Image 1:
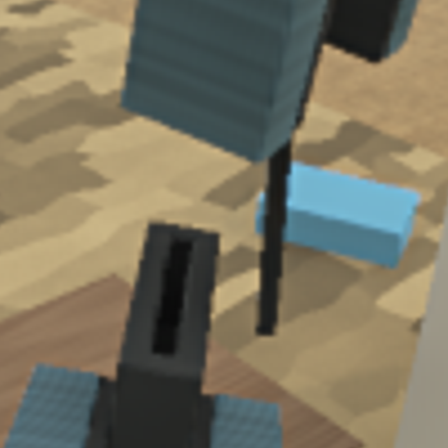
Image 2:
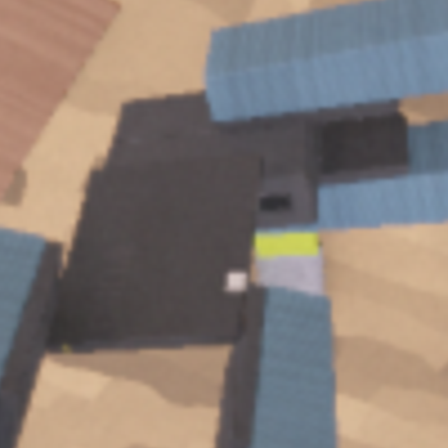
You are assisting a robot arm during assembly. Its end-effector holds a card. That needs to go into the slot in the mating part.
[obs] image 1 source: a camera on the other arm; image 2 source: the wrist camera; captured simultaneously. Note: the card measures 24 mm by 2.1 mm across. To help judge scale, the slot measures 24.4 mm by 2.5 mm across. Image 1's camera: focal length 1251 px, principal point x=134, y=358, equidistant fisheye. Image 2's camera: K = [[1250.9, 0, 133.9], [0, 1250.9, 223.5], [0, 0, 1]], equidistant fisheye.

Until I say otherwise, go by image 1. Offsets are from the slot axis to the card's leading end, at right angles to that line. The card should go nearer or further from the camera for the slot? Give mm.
Nearer, 1.7 mm.
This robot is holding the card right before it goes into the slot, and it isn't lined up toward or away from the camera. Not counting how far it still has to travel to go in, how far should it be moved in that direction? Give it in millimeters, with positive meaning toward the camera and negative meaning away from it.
+1.7 mm
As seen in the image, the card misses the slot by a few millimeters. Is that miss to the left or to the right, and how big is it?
To the right, 10.3 mm
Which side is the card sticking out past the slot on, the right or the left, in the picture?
right
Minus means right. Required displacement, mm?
10.3 mm
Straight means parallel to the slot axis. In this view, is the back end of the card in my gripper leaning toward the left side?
Yes
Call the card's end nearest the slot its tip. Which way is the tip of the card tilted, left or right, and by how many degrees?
Right, 6 degrees
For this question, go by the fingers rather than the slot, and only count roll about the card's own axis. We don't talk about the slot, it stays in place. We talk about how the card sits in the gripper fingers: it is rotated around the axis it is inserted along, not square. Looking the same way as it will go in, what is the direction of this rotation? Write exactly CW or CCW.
CCW
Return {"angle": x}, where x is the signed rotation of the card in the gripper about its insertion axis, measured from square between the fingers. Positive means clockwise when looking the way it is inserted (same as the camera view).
{"angle": -23}
